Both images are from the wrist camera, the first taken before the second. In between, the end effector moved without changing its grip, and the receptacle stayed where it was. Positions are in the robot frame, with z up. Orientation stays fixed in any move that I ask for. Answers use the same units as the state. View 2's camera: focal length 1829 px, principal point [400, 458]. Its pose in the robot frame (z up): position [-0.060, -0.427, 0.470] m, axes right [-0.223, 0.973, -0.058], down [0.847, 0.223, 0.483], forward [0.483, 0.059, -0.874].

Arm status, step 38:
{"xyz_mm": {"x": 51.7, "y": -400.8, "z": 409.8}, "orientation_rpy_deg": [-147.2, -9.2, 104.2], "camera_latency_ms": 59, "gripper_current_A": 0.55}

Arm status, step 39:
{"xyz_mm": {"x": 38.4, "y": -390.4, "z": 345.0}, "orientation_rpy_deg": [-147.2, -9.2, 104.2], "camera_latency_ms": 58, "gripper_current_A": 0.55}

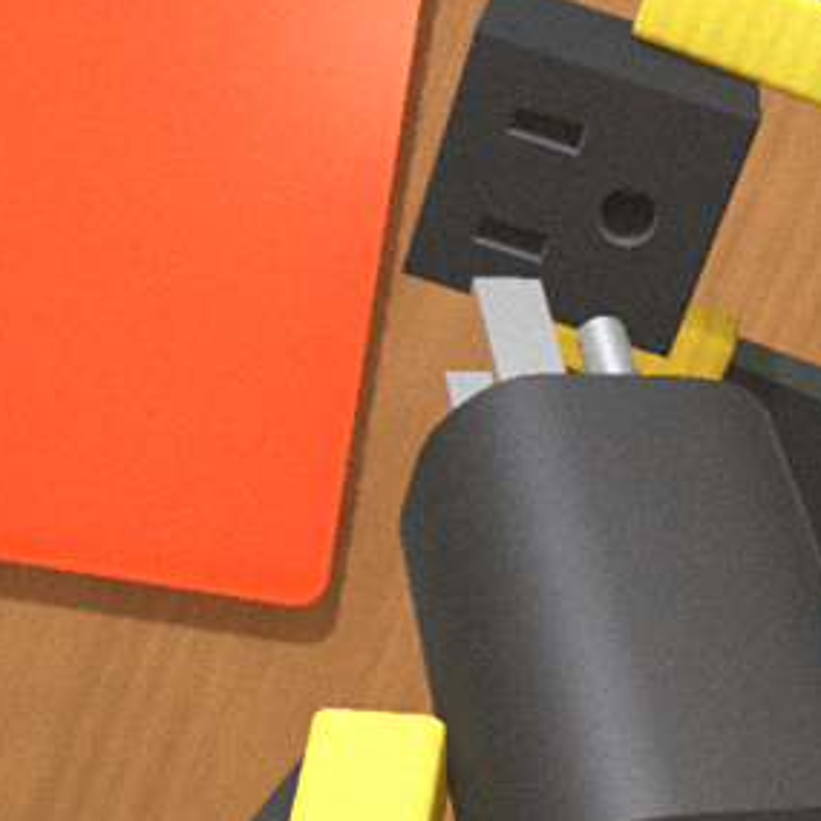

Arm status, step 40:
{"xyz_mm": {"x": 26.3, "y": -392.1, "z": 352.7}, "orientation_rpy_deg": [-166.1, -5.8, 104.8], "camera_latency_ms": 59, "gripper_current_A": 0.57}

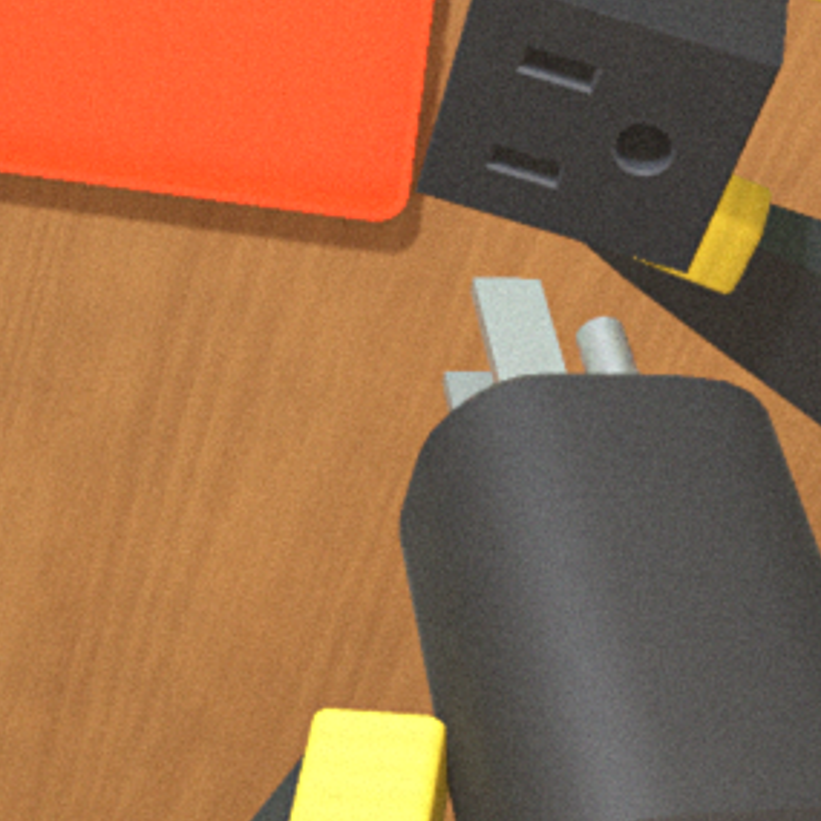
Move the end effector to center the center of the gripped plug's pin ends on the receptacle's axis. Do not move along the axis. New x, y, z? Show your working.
Now at {"x": 26.3, "y": -392.1, "z": 352.7}
Move by {"x": -4.2, "y": 0.2, "z": 1.4}
x: 26.3 - 4.2 = 22.1
y: -392.1 + 0.2 = -391.9
z: 352.7 + 1.4 = 354.1
Answer: {"x": 22.1, "y": -391.9, "z": 354.1}

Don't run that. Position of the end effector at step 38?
{"x": 51.7, "y": -400.8, "z": 409.8}
